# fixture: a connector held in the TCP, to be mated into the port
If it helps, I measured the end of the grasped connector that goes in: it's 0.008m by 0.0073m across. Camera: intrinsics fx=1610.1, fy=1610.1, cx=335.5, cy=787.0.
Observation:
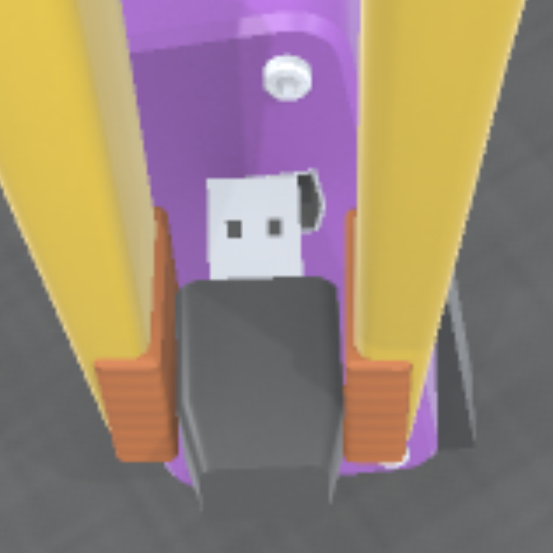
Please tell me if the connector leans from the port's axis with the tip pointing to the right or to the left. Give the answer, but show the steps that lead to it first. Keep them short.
Tip at (254, 203)
30 mm back along its center line: (264, 493)
If it were straight, that would be at (251, 499)
The difference has a component of 13.3 px to the right
At about 11.9 px/mm, that's 13.3 / 11.9 = 1.1 mm
Its rear end leans asin(1.1 / 30) = 2° that way, so its tip points to the left
Answer: left
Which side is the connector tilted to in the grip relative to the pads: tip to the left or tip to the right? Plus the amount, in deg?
3° left
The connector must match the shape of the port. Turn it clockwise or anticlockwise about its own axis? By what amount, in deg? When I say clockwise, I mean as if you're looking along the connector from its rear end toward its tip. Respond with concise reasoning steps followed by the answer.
Across its tip, its midline runs from (210, 205) to (298, 202)
Matched to the port, that would run from (211, 210) to (297, 196)
So it's rolled about 10° clockwise
Answer: 10° anticlockwise
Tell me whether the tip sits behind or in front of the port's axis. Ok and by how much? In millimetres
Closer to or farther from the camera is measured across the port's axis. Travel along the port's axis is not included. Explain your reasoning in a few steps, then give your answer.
Tip at (254, 203), port at (276, 206)
Gap along the axis ≈ 2.6 mm
Pushed straight in, it lands at (254, 179)
Its miss has a component of 25.8 px toward the viewer
Scale that way ≈ 7.28 px/mm
Offset = 25.8 / 7.28 = 3.5 mm
Answer: 3.5 mm in front
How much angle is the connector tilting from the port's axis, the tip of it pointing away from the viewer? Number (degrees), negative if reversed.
2
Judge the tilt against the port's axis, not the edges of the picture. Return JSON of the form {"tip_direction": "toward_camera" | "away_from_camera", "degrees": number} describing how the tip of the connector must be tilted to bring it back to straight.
{"tip_direction": "toward_camera", "degrees": 2}
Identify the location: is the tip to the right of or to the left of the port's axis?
left
